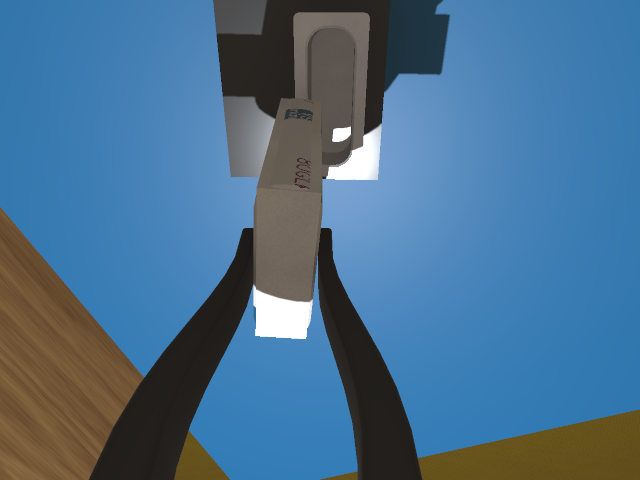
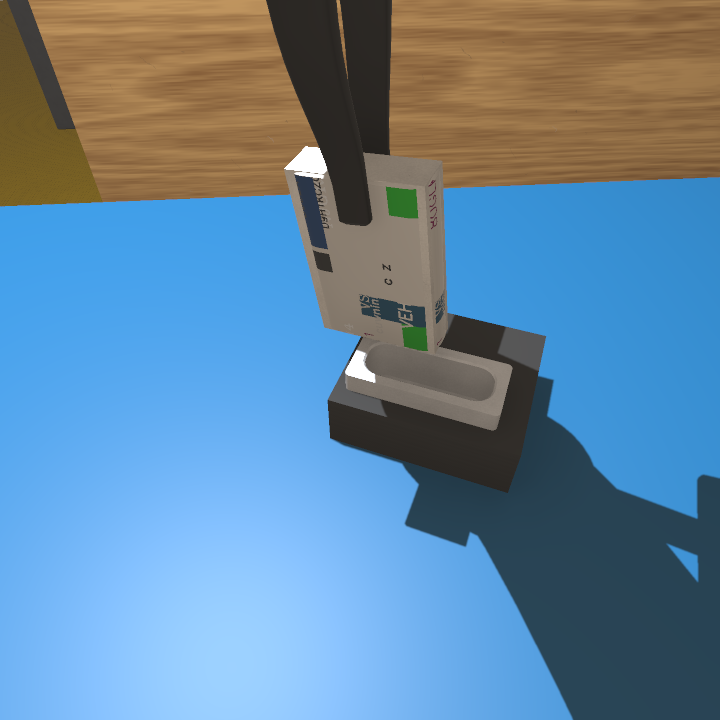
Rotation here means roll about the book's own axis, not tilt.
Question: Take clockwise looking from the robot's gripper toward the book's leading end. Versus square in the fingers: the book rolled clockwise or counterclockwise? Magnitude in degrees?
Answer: clockwise, 5.3 degrees
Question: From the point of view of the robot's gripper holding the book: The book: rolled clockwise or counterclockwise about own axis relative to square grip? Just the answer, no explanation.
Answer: clockwise
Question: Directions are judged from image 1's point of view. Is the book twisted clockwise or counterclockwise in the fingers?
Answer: clockwise
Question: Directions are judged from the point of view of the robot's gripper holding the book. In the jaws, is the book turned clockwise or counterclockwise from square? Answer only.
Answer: clockwise
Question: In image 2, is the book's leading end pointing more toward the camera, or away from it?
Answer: away
